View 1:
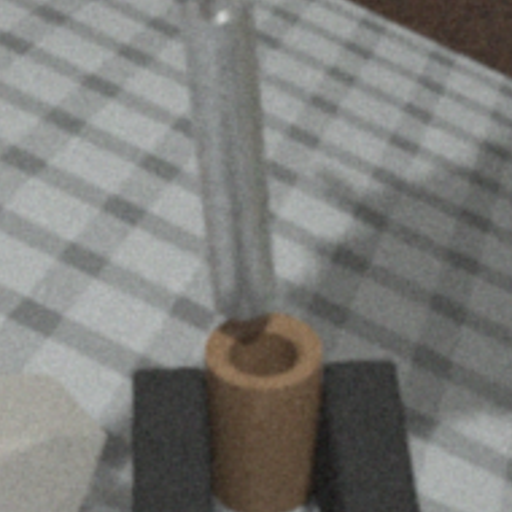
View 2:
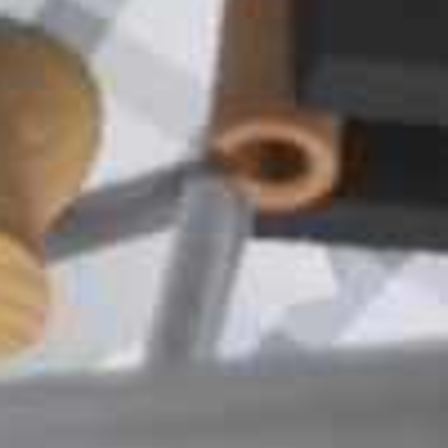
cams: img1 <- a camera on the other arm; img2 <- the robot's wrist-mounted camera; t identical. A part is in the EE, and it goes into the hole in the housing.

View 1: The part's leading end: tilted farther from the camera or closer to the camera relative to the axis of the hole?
Closer

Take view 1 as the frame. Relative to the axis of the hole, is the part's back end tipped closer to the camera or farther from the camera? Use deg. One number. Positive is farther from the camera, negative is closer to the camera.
6

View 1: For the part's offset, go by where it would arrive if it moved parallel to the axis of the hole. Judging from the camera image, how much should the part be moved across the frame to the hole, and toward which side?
1.8 mm toward the right

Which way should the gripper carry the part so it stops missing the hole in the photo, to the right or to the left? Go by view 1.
It should carry it to the right.

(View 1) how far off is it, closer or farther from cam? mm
farther, 3.6 mm

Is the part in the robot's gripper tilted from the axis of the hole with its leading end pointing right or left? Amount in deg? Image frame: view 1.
Right, 5°

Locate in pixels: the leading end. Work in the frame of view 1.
(245, 306)

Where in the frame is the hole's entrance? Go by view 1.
(263, 349)

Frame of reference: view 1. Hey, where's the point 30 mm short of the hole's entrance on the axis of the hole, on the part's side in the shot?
(265, 75)

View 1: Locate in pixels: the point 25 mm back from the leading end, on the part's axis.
(222, 68)

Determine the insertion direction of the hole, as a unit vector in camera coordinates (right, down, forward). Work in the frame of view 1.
[0.03, 0.74, 0.67]

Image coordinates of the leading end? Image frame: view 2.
(221, 193)

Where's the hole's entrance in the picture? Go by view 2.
(268, 167)

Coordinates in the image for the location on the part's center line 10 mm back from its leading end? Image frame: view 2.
(196, 291)

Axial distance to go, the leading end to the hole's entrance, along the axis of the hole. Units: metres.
0.0025 m

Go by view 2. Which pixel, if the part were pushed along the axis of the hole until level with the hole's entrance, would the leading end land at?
(224, 170)

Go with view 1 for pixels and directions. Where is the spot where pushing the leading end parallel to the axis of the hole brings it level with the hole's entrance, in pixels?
(245, 325)

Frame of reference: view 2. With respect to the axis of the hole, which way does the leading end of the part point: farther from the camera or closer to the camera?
Closer

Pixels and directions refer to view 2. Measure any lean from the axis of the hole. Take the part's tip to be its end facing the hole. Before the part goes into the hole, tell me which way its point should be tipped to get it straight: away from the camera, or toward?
Away
